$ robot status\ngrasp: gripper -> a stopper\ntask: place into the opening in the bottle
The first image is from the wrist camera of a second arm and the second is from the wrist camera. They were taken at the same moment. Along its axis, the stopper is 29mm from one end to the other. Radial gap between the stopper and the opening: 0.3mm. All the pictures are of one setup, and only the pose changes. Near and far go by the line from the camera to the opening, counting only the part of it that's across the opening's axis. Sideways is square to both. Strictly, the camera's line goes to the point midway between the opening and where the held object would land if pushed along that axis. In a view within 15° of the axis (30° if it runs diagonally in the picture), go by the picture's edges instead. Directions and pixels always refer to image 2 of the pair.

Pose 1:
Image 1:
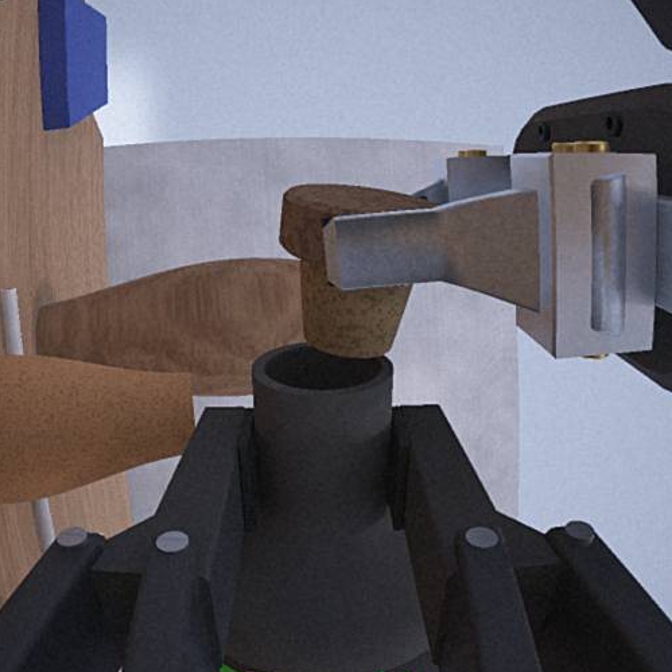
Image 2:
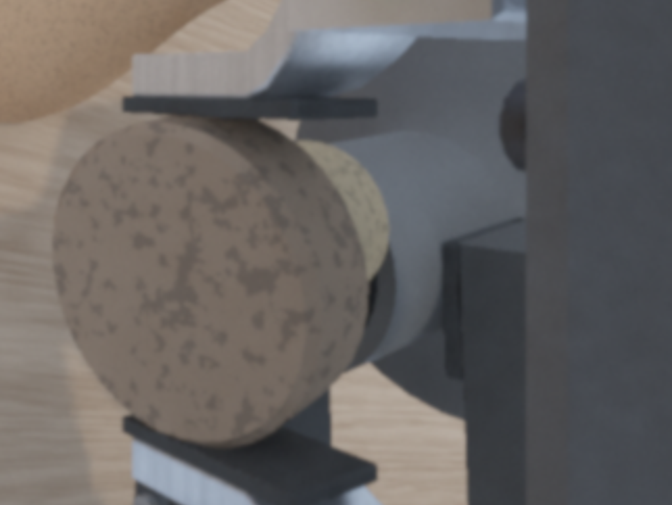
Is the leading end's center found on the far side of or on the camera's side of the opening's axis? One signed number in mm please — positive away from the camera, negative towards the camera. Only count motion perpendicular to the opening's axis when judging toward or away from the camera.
-7.4
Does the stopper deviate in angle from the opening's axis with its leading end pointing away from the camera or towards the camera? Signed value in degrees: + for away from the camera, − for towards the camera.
4.8
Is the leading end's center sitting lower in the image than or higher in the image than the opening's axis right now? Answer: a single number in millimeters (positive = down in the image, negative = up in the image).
-4.7
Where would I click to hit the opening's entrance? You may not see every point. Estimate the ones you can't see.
[294, 264]
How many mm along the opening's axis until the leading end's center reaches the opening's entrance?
3.2 mm

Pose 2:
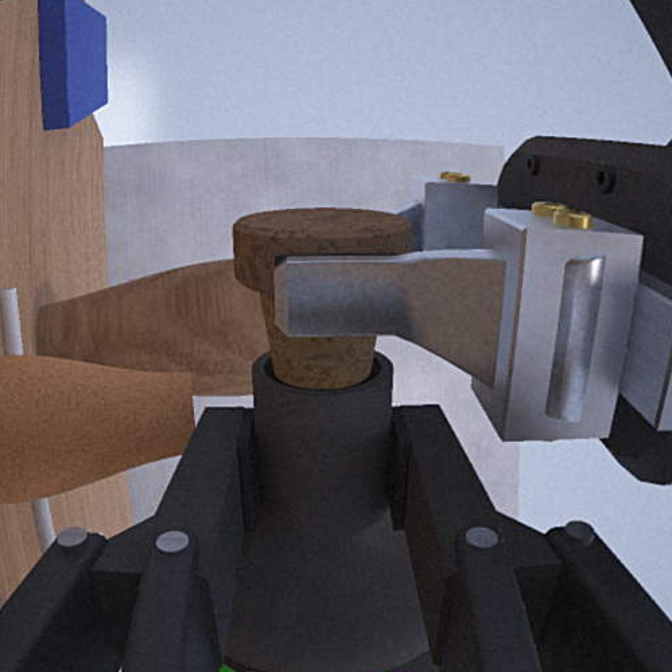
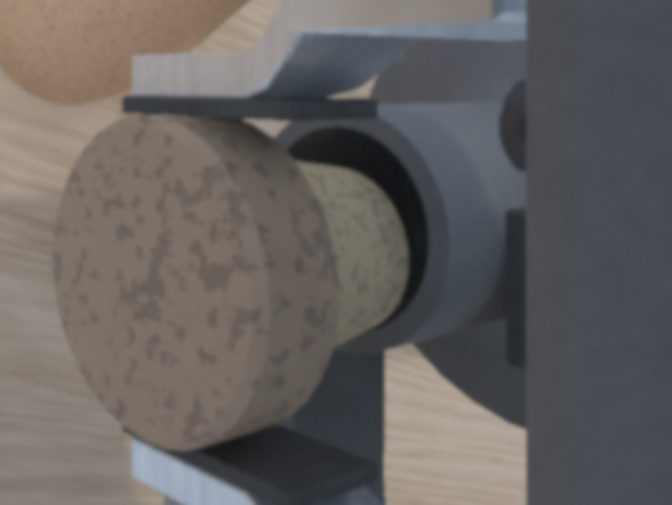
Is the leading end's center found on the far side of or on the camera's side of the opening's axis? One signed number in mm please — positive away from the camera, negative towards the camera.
0.6
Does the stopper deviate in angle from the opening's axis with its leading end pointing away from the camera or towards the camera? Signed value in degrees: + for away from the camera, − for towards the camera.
0.0
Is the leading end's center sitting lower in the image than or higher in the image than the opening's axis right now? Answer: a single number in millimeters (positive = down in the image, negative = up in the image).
2.2
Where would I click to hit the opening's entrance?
[339, 228]
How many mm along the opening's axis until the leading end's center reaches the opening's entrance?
0.2 mm

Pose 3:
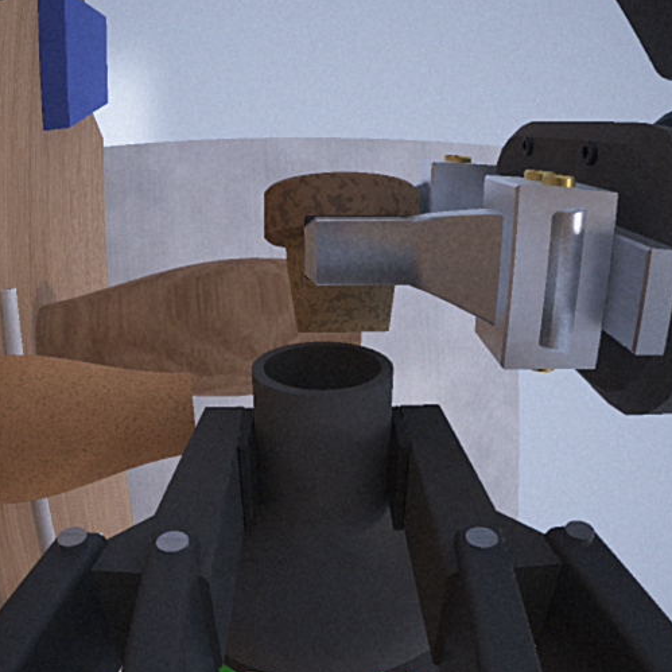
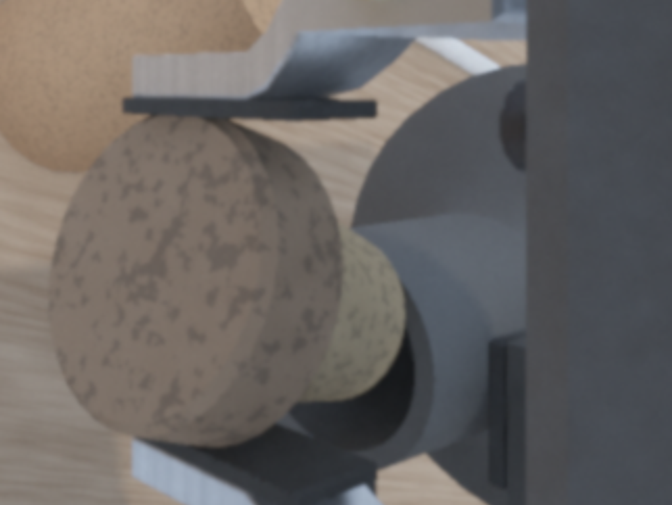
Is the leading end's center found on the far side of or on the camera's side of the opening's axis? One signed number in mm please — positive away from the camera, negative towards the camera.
-6.2
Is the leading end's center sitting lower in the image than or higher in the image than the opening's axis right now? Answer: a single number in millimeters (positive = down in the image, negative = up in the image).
-3.8
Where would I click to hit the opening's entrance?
[331, 350]
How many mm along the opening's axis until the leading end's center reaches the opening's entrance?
5.0 mm

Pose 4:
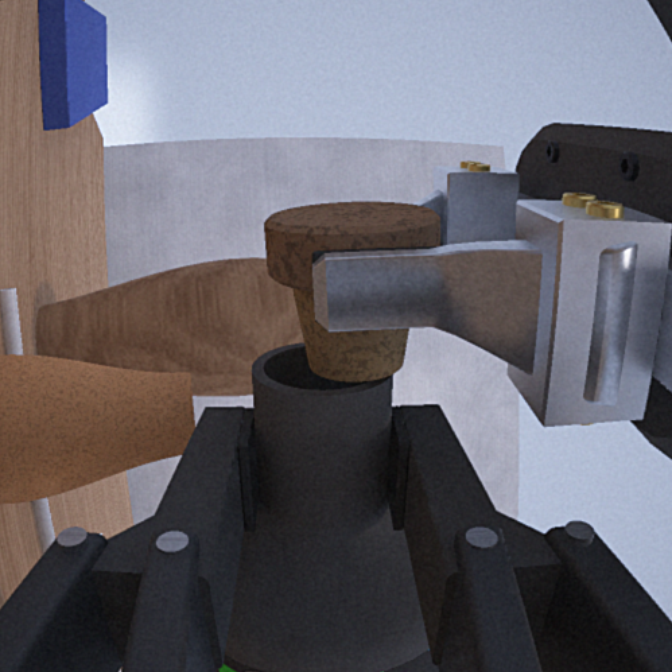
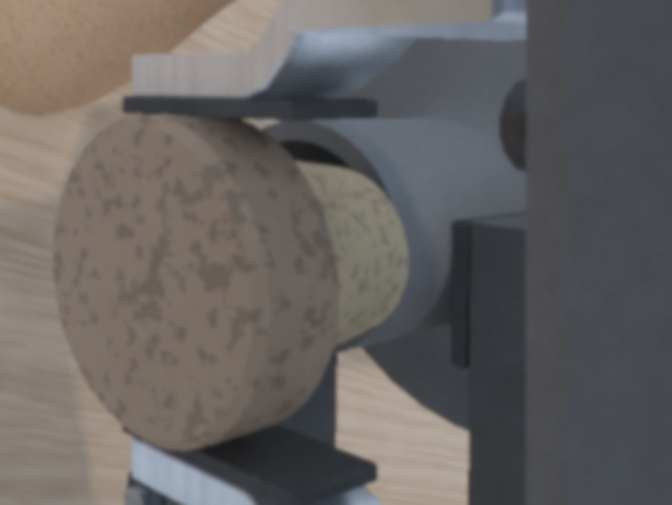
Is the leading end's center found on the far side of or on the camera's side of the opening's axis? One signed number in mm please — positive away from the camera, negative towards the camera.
-6.4
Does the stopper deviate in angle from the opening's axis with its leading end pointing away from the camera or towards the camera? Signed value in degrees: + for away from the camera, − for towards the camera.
-2.8
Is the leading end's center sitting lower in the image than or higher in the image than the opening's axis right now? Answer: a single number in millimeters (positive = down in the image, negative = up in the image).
2.0
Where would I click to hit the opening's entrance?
[297, 236]
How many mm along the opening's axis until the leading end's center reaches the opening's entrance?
0.9 mm

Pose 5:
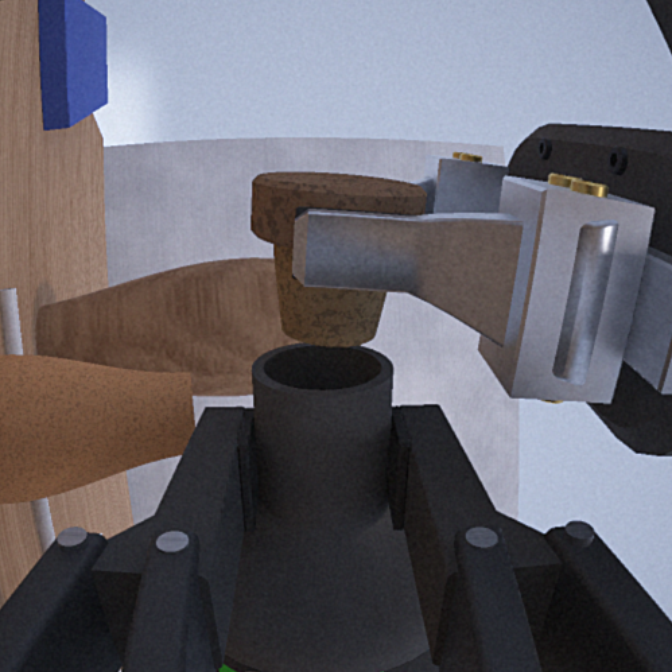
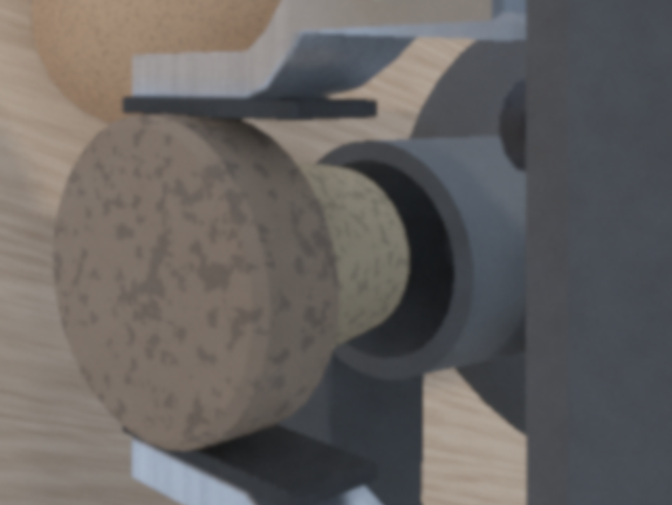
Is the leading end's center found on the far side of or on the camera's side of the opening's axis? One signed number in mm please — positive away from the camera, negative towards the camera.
-1.7
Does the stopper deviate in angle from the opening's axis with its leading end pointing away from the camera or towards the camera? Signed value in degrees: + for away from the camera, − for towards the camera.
3.8
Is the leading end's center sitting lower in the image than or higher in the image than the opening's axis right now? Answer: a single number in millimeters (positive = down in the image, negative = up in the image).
-1.5
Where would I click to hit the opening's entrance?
[370, 257]
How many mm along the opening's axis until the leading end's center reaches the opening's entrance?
6.9 mm
